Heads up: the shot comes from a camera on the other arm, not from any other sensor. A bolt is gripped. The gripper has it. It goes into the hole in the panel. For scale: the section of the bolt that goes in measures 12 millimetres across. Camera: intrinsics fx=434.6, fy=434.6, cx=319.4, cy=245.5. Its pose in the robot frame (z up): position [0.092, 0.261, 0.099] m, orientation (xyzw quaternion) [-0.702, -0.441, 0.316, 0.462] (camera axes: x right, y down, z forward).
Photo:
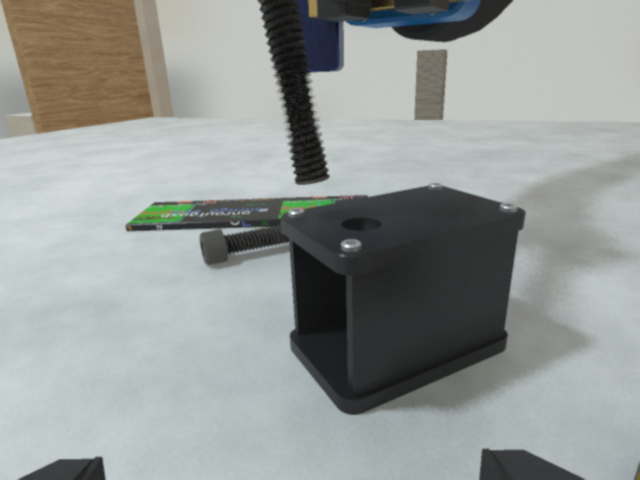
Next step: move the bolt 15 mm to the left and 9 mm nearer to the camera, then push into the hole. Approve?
Not yet. That move goes the wrong way. Tilt the bolt's top 8° to the right and 3° nearer to the camera, pivoting on its lower end. Shift the bolt 15 mm to the right and 9 mm nearer to the camera. Then guide it straight in.
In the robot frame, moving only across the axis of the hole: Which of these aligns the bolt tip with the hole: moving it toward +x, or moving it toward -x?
+x
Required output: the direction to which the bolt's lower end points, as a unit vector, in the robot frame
[0.12, 0.11, -0.99]
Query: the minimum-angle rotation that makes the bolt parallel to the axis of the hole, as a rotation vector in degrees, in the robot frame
[-6, 7, 0]
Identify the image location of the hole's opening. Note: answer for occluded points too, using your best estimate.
[361, 224]
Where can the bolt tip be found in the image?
[312, 180]
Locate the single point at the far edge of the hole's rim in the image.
[360, 217]
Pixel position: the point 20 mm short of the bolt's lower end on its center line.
[300, 117]
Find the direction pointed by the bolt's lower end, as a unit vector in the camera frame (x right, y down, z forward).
[0.18, 0.93, 0.31]
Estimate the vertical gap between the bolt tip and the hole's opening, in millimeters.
12
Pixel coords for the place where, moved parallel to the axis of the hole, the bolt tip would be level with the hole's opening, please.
[314, 216]
